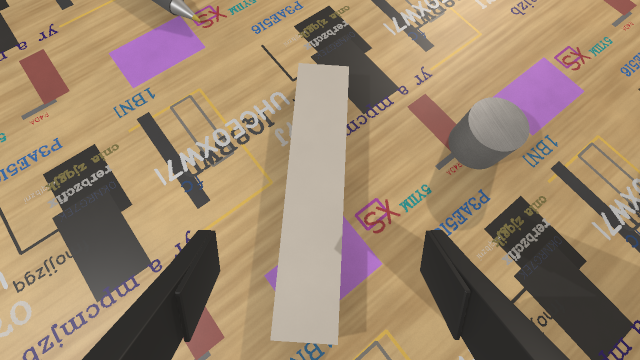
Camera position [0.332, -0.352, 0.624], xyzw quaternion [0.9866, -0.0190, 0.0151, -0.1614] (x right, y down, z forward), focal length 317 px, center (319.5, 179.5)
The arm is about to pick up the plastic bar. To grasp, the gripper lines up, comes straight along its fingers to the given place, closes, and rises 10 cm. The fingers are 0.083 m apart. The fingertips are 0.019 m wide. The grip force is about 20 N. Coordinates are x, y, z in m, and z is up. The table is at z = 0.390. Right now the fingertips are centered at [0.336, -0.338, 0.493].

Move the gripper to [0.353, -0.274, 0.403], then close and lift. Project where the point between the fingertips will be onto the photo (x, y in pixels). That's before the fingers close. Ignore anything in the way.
[336, 174]

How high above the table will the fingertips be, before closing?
0.013 m

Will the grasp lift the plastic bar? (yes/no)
yes
